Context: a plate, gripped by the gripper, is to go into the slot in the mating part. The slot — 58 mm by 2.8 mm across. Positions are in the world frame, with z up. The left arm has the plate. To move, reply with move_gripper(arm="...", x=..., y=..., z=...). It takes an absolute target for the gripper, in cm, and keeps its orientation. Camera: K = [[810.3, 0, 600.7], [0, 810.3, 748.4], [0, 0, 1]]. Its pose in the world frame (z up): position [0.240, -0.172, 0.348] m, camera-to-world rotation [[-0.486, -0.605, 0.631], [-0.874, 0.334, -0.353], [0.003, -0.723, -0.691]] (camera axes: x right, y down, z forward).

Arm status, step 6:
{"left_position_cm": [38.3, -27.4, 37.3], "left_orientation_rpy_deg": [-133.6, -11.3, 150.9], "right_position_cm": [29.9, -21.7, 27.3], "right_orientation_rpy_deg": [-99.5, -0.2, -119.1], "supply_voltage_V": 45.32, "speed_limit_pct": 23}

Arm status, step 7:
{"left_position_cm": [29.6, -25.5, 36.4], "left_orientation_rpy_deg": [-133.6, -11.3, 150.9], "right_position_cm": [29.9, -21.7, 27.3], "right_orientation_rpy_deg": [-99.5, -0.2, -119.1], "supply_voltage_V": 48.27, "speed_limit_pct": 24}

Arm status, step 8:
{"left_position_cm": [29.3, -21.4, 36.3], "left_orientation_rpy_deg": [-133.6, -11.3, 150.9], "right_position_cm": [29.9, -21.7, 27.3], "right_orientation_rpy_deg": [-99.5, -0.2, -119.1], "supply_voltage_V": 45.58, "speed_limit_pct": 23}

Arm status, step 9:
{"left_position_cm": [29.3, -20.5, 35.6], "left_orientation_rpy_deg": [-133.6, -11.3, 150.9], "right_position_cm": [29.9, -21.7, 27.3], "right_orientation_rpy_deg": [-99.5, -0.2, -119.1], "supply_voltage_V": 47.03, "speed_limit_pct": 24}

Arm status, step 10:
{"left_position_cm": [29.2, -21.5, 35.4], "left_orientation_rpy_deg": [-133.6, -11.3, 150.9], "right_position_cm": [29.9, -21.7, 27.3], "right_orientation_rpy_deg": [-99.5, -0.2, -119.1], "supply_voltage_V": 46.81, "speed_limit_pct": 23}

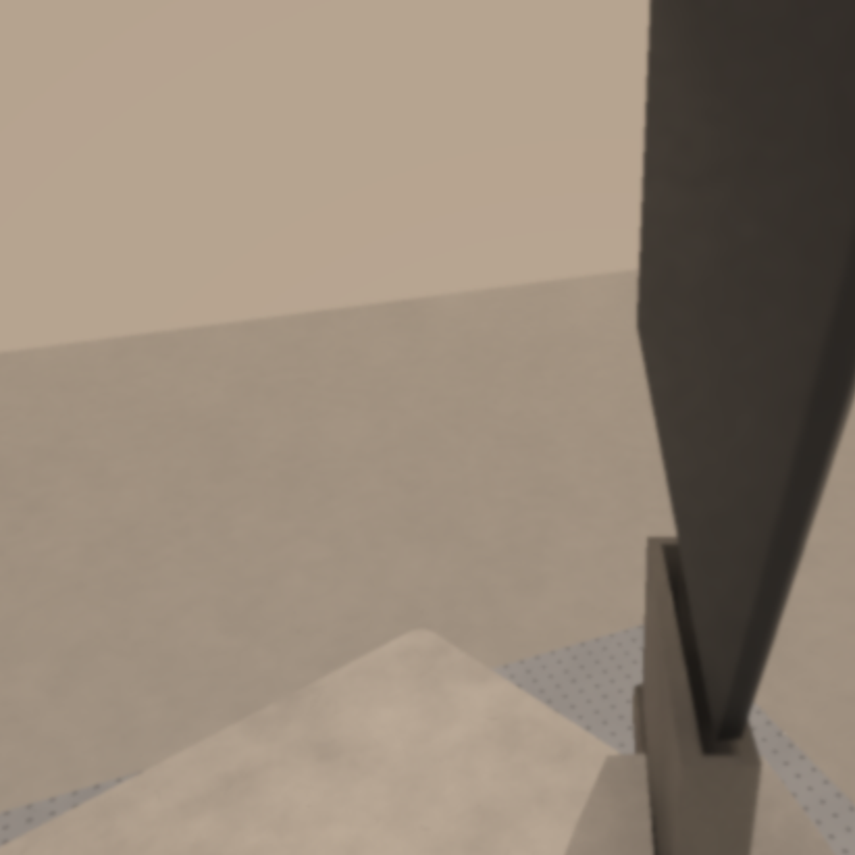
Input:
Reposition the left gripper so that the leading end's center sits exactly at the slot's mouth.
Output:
move_gripper(arm="left", x=29.1, y=-21.7, z=33.9)

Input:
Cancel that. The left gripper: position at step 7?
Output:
[29.6, -25.5, 36.4]

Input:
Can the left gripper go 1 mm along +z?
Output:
move_gripper(arm="left", x=29.2, y=-21.5, z=35.5)

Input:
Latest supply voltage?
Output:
46.81 V
